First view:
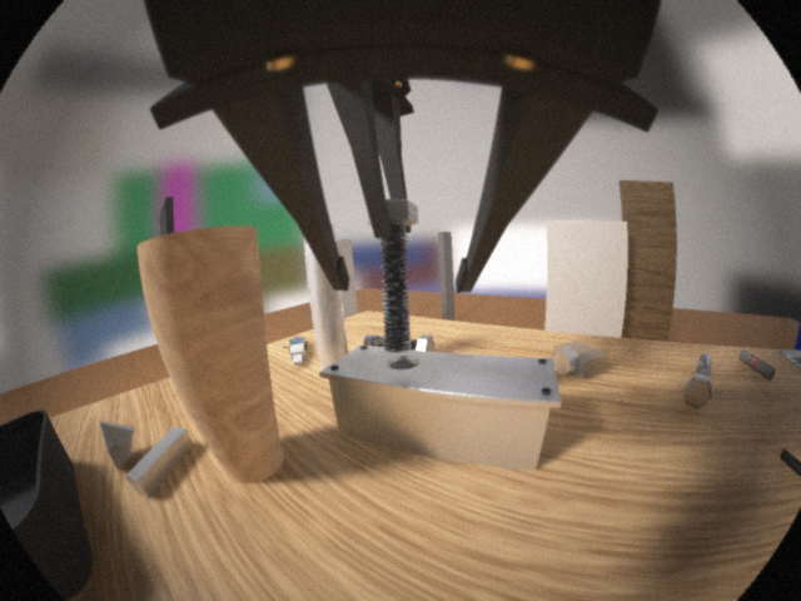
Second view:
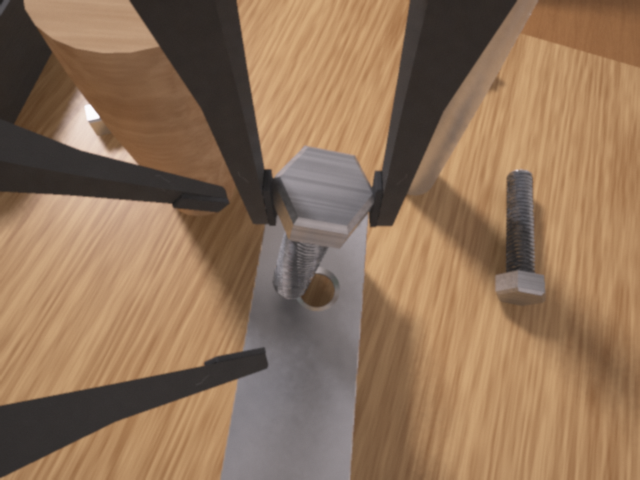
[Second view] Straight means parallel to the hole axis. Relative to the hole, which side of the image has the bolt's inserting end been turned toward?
Left
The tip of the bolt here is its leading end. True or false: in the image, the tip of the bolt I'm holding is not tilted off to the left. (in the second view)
False
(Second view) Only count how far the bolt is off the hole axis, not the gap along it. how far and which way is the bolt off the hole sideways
9.2 mm left
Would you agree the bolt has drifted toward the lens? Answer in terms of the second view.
Yes
